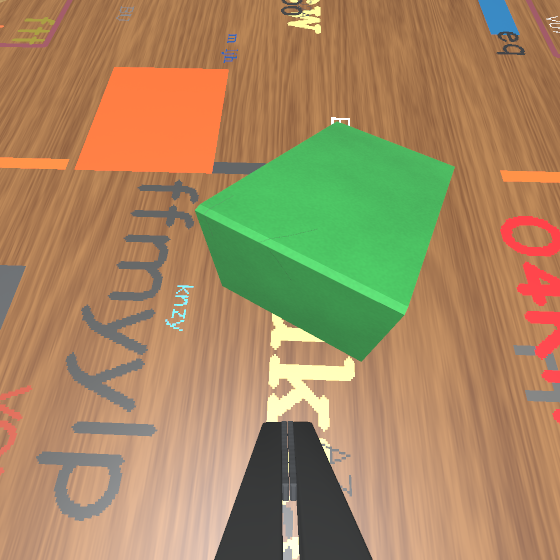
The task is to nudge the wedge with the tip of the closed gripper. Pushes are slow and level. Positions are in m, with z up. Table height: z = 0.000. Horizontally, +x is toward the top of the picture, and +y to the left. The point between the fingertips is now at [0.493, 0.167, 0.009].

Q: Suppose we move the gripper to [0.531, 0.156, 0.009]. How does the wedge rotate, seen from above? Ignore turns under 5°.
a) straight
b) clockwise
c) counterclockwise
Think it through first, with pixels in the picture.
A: The push goes from [287, 427] to [321, 288].
In the picture, it goes mostly up.
The center of mass is at [337, 226]. Projected to the push's height, it's at [334, 235].
The push's line passes through the center of mass.
Pushing up, through the center of mass, slides it with almost no turn.
Answer: a

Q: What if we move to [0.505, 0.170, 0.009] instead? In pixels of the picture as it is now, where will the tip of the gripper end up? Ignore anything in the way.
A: [275, 377]
